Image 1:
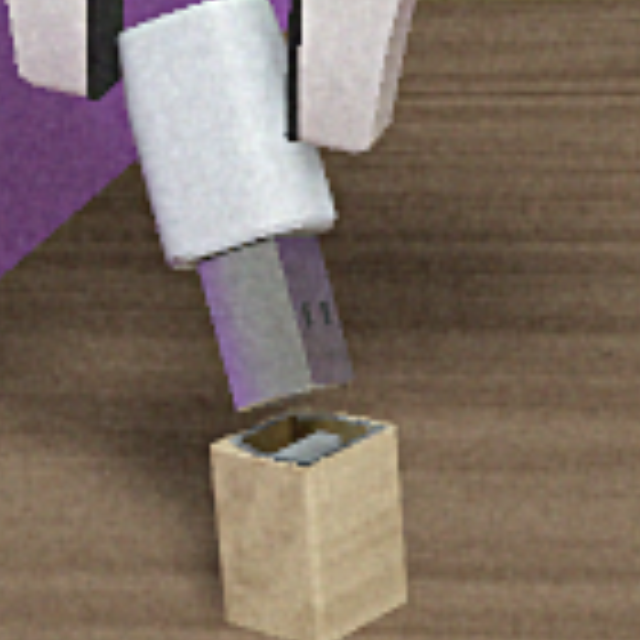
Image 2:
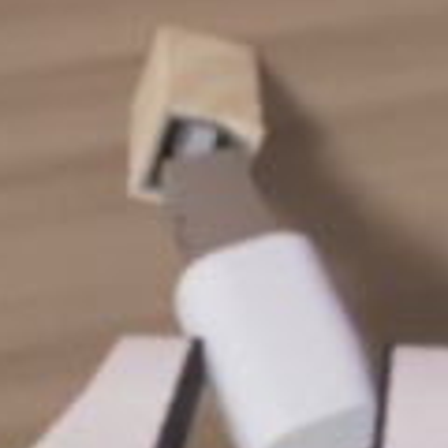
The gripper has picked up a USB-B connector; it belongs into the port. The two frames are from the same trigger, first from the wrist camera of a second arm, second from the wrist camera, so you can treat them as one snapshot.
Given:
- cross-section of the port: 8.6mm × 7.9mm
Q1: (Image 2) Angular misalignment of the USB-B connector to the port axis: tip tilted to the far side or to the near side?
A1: Near side

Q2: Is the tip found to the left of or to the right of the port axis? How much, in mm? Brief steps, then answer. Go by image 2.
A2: Tip at [198, 176], port at [196, 161]
Gap along the axis ≈ 3.5 mm
Pushed straight in, it lands at [198, 155]
Its miss has a component of 2.1 px right
Scale that way ≈ 10.41 px/mm
Offset = 2.1 / 10.41 = 0.2 mm
Final answer: 0.2 mm right

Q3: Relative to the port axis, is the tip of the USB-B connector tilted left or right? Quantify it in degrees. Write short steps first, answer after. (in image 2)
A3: Tip at [198, 176]
30 mm back along its center line: [320, 442]
If it were straight, that would be at [205, 399]
The difference has a component of 115.9 px right
At about 12.41 px/mm, that's 115.9 / 12.41 = 9.3 mm
Its back end leans asin(9.3 / 30) = 18° that way, so its tip points left
Final answer: 18 degrees left

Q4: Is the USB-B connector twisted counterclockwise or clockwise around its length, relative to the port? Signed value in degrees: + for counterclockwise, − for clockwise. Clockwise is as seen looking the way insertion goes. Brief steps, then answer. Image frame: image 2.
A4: Across its tip, its midline runs from [161, 186] to [234, 165]
Matched to the port, that would run from [163, 178] to [232, 174]
So it's rolled about 19° counterclockwise
Final answer: 19
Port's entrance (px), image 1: [302, 436]
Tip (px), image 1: [293, 397]
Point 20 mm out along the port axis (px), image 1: [282, 187]
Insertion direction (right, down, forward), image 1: [0.07, 0.93, 0.36]
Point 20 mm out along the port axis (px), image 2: [200, 294]
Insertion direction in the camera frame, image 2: [-0.16, -0.47, 0.87]
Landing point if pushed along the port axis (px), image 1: [297, 439]
